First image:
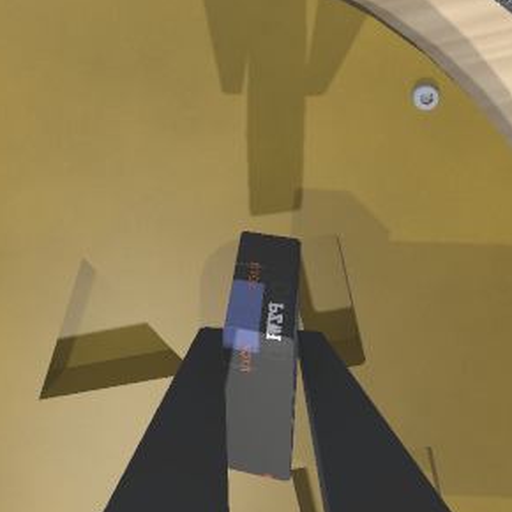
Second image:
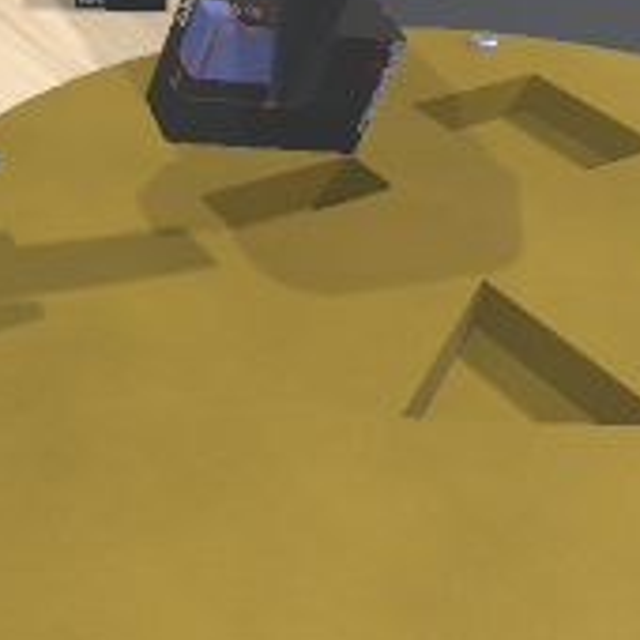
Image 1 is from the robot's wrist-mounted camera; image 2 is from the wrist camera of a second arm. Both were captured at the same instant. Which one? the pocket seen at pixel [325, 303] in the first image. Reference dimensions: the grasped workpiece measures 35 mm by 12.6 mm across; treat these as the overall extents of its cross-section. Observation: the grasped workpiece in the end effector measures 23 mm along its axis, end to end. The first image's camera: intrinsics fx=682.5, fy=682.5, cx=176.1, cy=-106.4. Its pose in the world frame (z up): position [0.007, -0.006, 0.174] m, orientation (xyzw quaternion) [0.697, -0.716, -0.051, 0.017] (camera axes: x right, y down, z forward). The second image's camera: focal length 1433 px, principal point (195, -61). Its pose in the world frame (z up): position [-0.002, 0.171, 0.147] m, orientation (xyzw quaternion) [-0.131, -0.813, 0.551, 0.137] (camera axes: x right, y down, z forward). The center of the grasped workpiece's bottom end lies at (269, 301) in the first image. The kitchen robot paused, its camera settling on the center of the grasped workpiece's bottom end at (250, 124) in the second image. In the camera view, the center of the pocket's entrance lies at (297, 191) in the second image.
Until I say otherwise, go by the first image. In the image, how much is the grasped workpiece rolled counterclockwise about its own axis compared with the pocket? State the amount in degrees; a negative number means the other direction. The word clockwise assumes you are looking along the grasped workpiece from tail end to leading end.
-13
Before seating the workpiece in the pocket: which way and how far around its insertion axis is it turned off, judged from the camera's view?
clockwise 13°
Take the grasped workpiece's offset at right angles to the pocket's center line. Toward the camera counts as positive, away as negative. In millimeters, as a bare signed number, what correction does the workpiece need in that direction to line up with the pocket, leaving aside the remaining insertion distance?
-21.2
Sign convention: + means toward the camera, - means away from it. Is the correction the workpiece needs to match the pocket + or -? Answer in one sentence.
The correction is -.
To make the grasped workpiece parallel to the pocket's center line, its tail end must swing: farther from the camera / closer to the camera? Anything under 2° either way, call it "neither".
closer
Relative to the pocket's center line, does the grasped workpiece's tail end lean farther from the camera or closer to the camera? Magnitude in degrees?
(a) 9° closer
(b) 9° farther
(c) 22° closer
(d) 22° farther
b
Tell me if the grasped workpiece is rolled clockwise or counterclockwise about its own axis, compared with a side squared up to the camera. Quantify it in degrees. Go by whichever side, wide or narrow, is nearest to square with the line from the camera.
counterclockwise, 4°
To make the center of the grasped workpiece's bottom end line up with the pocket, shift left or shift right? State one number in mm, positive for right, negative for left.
12.6
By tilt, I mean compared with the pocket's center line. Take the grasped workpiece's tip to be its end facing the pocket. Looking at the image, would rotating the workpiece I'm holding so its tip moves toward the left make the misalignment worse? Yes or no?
No
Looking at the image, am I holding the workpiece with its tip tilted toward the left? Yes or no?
No
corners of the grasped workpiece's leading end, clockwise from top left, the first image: (240, 230), (301, 239), (297, 369), (240, 358)
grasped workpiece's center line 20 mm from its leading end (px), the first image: (259, 390)
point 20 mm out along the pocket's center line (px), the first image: (340, 366)
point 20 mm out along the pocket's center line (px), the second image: (309, 95)
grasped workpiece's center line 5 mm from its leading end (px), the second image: (261, 100)
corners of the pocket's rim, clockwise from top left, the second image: (195, 196), (350, 154), (396, 187), (238, 233)
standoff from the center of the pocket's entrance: 24.8 mm
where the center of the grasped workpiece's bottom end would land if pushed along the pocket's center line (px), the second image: (237, 253)
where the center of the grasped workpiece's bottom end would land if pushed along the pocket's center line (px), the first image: (260, 232)
